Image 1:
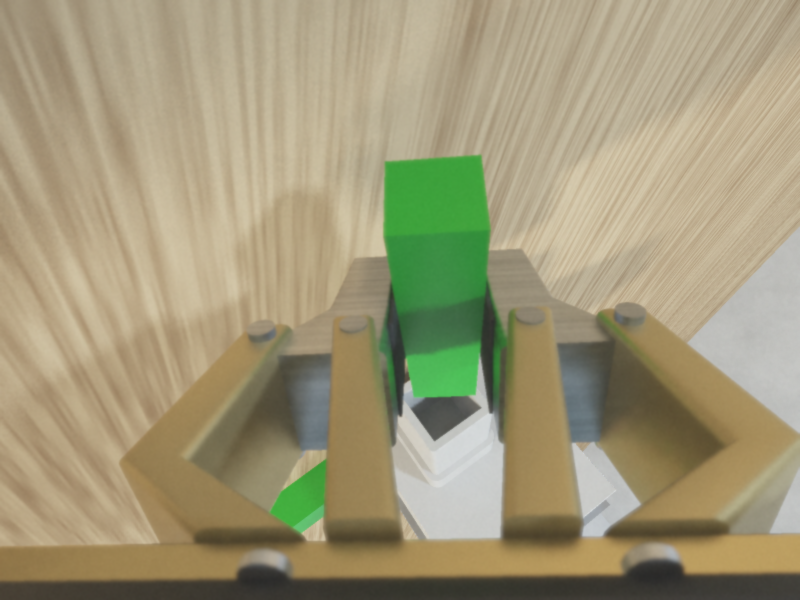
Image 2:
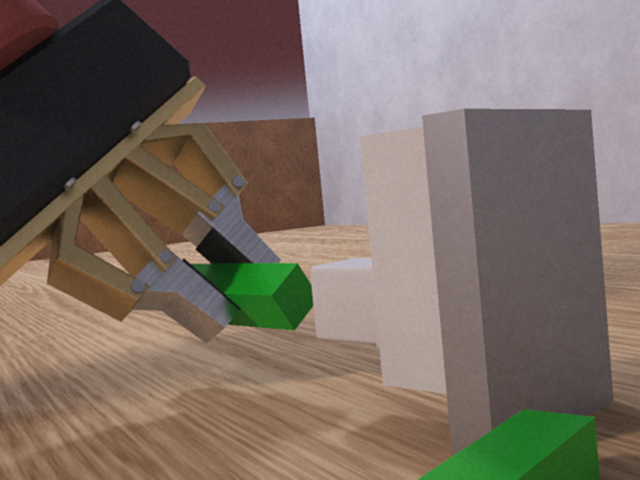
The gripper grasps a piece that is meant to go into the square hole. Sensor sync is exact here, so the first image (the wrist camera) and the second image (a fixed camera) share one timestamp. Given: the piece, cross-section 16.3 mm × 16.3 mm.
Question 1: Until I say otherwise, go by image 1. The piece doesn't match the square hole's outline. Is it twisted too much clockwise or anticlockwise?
clockwise
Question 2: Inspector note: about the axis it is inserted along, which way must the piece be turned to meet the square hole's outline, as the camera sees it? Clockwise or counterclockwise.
counterclockwise
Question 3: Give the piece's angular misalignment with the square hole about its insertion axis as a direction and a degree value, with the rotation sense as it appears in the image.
clockwise 33.8 deg
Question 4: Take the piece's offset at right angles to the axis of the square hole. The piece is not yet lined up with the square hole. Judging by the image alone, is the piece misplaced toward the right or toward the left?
Toward the right
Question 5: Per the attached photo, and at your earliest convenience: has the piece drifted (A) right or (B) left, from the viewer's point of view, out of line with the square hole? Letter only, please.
A
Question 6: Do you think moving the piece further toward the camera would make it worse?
No
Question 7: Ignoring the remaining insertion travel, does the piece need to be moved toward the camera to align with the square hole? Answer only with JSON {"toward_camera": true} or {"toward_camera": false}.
{"toward_camera": true}
